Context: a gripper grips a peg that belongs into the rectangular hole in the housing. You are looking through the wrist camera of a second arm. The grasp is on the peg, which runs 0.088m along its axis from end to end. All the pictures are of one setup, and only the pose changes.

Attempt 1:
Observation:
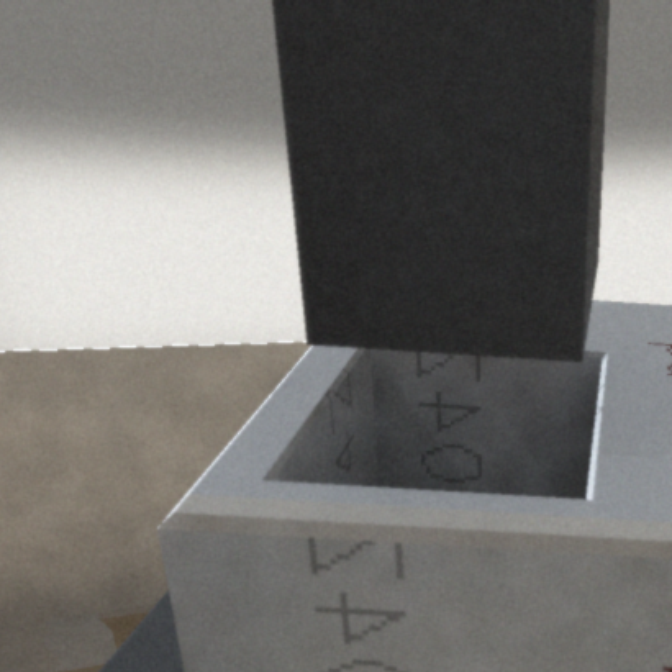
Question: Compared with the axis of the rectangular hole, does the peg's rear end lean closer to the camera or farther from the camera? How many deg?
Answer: 0.0°

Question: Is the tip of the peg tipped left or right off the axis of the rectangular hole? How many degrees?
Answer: right, 0.1°

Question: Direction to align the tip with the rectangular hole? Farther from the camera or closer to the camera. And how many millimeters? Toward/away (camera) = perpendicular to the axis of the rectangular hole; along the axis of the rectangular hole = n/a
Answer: 0 mm

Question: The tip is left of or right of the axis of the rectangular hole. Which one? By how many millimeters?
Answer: right, 1 mm

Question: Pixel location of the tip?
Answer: (473, 297)

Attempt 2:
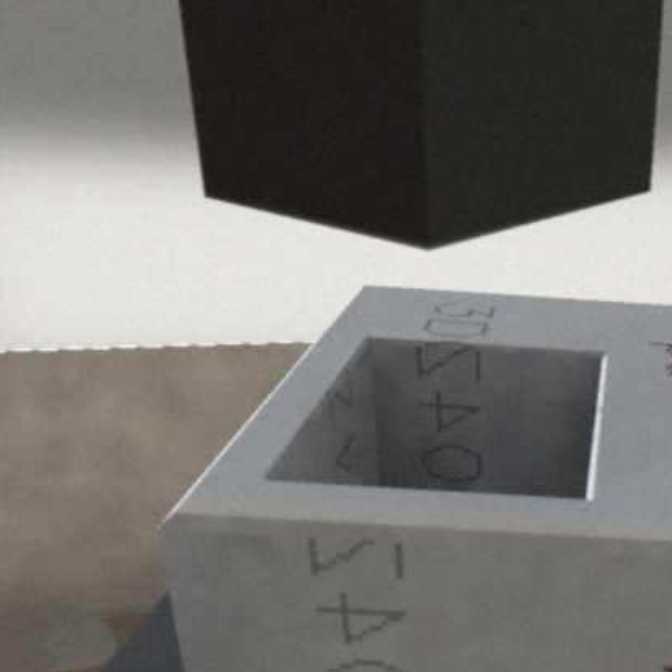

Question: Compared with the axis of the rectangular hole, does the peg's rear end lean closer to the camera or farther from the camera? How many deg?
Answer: farther, 1.0°

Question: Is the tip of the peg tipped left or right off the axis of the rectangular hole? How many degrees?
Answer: left, 0.2°

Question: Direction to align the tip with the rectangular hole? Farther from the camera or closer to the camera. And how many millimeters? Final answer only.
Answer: farther, 4 mm

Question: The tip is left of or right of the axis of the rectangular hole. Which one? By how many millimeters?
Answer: left, 1 mm

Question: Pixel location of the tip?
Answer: (446, 194)

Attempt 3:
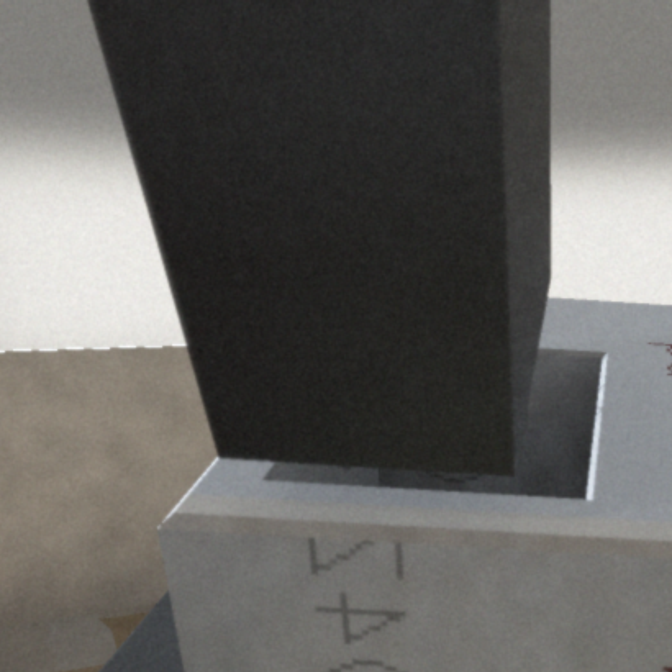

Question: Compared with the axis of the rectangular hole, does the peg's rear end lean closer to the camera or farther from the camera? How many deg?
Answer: closer, 12.9°

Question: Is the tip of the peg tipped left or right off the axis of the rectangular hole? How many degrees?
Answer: right, 2.7°

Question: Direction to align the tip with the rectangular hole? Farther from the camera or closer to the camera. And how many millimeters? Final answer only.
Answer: farther, 6 mm

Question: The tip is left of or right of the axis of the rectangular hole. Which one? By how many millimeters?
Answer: left, 3 mm

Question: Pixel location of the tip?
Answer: (406, 356)

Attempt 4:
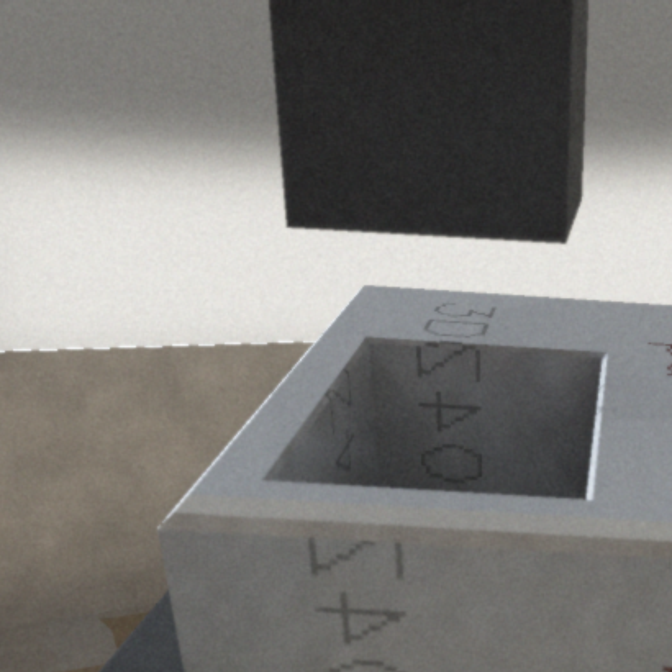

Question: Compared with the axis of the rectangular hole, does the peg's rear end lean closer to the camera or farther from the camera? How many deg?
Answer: farther, 5.7°

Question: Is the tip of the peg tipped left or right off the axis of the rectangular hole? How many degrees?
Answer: left, 0.5°

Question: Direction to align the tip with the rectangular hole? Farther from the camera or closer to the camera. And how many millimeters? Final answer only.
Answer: closer, 3 mm

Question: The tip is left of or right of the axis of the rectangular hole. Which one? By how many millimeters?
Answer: 0 mm

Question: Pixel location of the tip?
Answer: (456, 211)

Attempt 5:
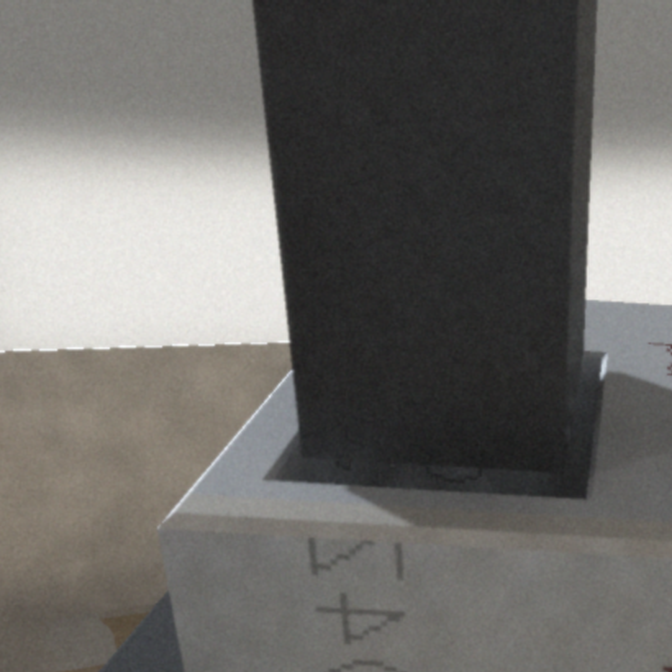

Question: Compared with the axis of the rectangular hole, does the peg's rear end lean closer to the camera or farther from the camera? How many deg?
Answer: 0.0°

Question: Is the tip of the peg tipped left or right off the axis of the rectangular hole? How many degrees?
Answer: 0.0°

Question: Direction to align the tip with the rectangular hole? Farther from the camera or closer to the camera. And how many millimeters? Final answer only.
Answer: 0 mm

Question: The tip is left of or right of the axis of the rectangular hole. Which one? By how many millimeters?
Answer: 0 mm

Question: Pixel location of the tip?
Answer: (461, 396)
